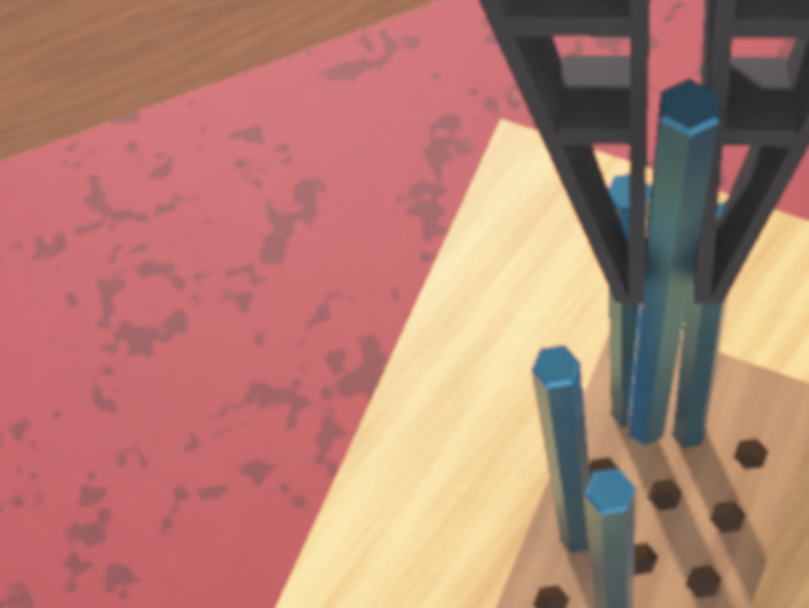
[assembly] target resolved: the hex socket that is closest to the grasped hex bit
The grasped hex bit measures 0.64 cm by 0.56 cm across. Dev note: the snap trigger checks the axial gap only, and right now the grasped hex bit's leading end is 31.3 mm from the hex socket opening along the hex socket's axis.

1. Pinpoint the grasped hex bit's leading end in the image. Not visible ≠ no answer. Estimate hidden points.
x=645, y=428
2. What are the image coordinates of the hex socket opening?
x=665, y=494
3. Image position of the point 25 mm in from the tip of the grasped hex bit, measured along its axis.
x=655, y=356
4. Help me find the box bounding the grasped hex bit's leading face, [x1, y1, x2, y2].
[628, 411, 663, 446]
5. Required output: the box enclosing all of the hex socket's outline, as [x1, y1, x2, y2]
[647, 478, 682, 511]
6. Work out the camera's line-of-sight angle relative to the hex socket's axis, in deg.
20
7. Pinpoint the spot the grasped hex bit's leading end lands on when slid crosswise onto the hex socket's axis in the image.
x=671, y=427
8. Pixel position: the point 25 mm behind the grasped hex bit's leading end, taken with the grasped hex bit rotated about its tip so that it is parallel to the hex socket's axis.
x=648, y=356
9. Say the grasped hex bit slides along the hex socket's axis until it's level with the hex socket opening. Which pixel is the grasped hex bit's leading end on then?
x=642, y=496
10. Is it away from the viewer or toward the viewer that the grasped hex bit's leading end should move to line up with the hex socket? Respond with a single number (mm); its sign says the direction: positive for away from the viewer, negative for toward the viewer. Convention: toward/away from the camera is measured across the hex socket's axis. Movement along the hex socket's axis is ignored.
1
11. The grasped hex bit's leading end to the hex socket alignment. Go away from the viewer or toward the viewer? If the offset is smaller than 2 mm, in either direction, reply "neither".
neither
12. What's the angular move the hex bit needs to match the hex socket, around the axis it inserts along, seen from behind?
20 degrees clockwise
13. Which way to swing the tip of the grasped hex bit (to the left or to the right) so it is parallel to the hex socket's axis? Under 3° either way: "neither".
neither
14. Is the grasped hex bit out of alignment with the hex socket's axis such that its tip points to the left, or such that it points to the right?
left
